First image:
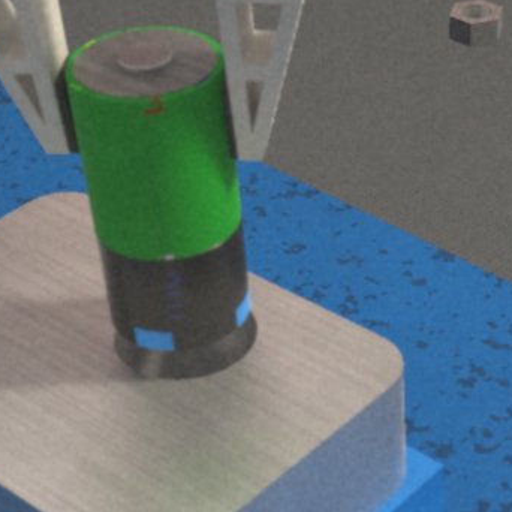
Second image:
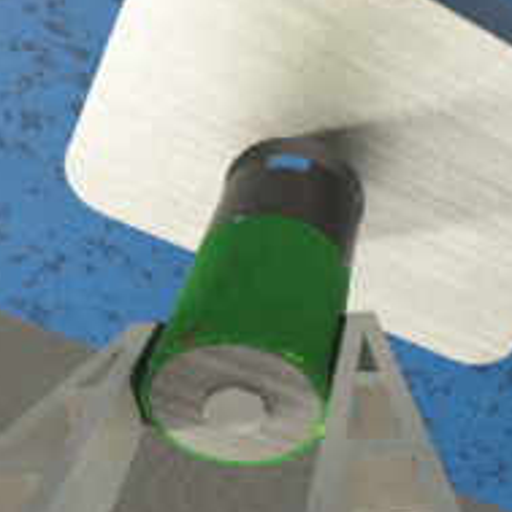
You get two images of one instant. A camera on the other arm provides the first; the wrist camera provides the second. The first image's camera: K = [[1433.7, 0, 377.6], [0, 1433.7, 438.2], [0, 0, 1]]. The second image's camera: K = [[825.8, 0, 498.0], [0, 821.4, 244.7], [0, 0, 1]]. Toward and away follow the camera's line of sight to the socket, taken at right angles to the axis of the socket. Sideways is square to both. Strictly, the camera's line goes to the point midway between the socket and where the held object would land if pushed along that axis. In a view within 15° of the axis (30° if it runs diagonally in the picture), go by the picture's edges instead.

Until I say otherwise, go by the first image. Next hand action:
It's lined up and straight, so slide it straight in.
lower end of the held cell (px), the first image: [180, 308]
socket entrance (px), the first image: [185, 333]
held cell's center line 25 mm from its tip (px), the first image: [164, 193]
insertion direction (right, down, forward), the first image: [0.03, 0.74, 0.67]
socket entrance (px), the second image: [294, 198]
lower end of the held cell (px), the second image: [290, 214]
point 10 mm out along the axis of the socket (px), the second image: [286, 226]
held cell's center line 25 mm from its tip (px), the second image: [267, 296]
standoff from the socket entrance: 6.1 mm
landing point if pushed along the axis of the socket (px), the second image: [295, 197]
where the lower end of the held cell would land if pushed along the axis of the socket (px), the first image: [184, 334]
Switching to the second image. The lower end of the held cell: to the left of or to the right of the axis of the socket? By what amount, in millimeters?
right, 0.1 mm
